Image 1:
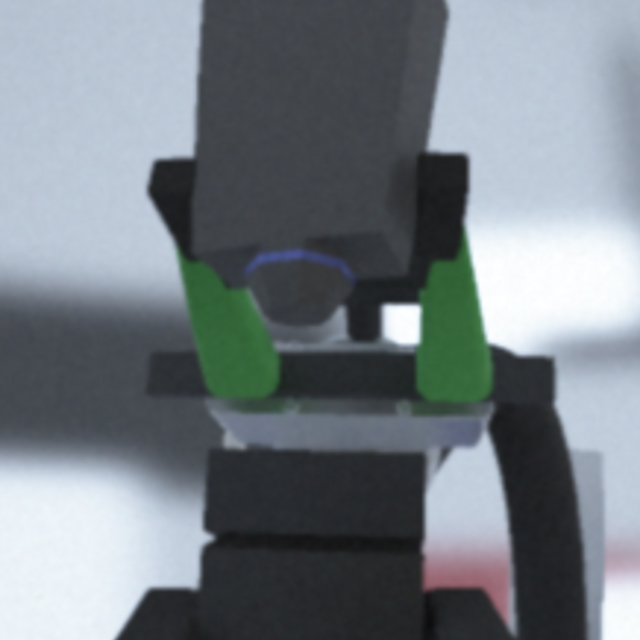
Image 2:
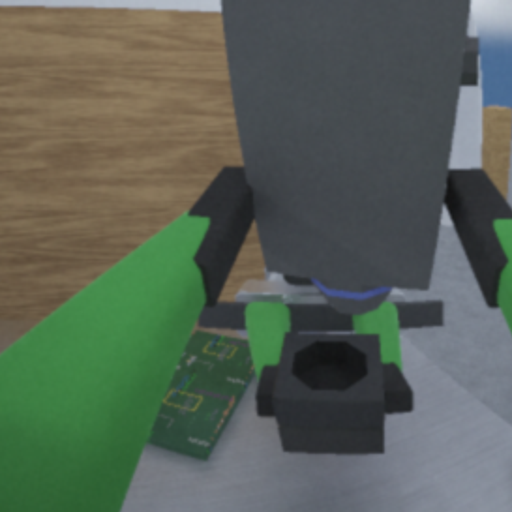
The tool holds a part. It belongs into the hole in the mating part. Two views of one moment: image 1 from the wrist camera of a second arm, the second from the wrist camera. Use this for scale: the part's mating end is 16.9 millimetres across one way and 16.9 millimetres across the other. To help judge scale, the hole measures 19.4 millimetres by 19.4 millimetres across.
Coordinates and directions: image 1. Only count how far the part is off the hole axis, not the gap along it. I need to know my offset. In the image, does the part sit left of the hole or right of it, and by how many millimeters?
Left of it, 6.0 mm
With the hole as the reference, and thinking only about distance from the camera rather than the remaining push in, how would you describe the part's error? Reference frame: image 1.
Further from the camera than the target
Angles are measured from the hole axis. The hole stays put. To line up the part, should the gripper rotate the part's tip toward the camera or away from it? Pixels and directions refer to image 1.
Rotate the tip 4° toward the camera.
